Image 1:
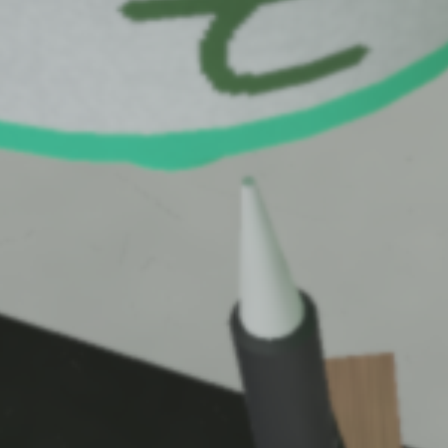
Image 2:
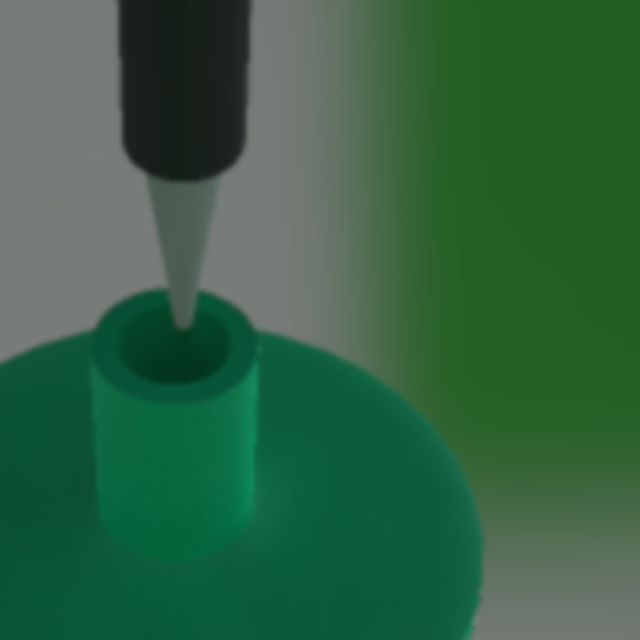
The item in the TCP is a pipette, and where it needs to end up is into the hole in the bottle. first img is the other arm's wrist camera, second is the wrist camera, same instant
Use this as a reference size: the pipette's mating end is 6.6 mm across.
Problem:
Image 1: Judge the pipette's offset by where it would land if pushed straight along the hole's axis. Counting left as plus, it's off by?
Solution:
-6.5 mm

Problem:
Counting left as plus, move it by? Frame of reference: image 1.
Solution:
6.5 mm

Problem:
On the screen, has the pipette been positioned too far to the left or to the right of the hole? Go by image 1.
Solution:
It has been positioned too far to the right.

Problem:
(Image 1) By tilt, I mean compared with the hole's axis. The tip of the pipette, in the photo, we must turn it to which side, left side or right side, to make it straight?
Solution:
right

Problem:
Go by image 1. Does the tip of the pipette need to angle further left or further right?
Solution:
Further right

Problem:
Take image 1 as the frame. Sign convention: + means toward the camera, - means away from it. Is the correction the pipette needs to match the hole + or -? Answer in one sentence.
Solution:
The correction is -.

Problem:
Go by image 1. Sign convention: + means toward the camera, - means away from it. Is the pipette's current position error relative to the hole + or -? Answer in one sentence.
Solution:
The error is +.
